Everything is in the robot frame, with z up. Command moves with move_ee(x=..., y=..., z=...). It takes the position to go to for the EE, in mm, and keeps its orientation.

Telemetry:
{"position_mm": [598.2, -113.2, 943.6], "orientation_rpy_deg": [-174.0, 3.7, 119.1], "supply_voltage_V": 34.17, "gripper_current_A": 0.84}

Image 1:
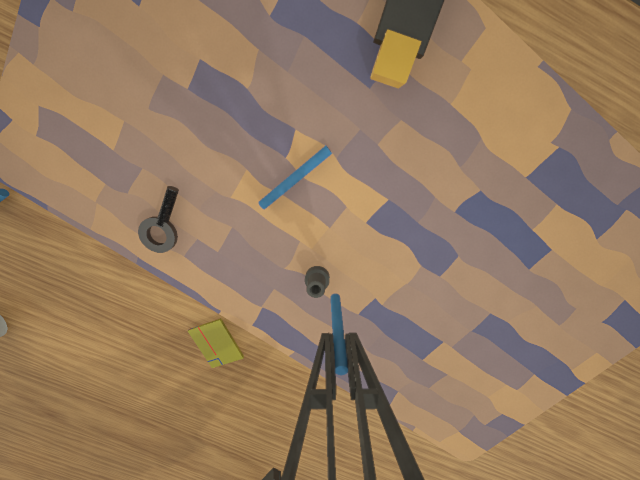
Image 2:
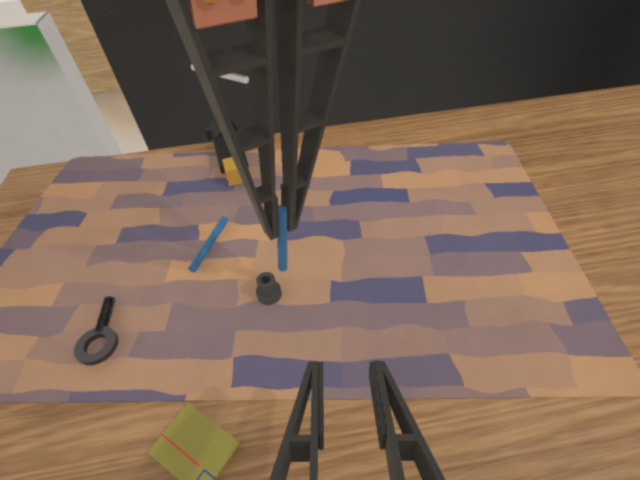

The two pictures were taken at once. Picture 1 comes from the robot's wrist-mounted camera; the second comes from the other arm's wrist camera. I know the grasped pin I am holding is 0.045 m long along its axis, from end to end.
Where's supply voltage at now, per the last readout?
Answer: 34.17 V
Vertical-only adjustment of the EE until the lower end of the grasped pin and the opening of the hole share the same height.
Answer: move_ee(x=598.2, y=-113.2, z=940.1)
